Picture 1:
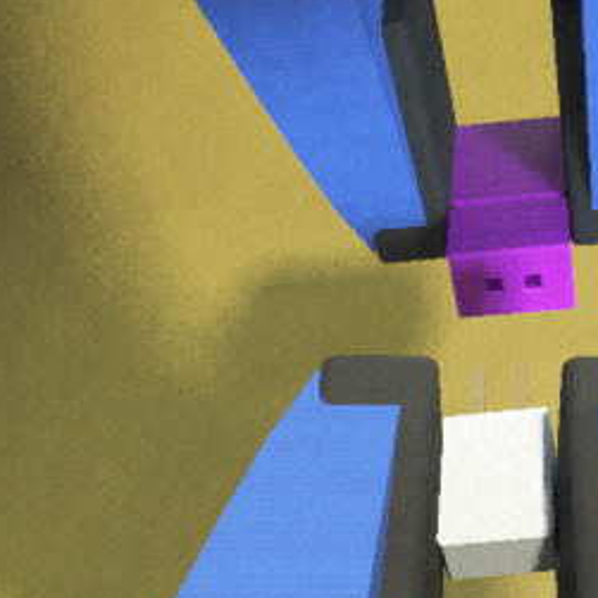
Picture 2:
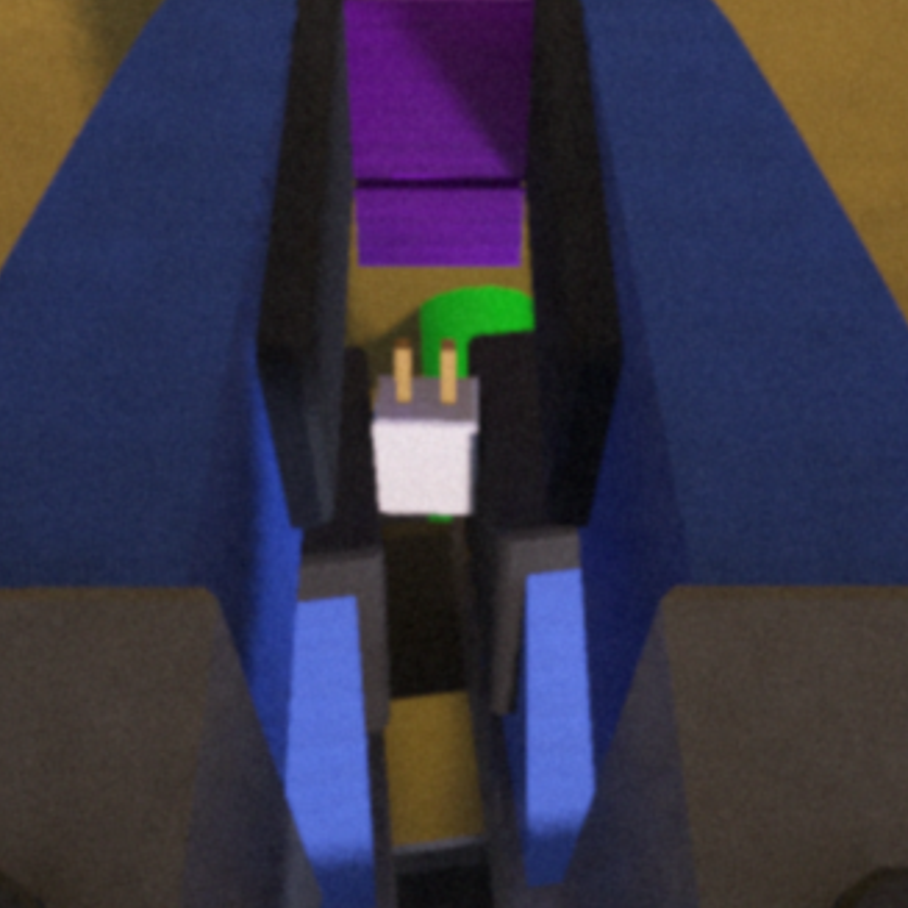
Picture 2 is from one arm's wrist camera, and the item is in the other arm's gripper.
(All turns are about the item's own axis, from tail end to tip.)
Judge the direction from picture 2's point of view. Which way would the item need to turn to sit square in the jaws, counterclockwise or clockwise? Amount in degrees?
8° counterclockwise

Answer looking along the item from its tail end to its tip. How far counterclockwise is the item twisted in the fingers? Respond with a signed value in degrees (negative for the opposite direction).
8

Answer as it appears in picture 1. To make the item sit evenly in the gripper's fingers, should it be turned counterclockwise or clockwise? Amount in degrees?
8° clockwise
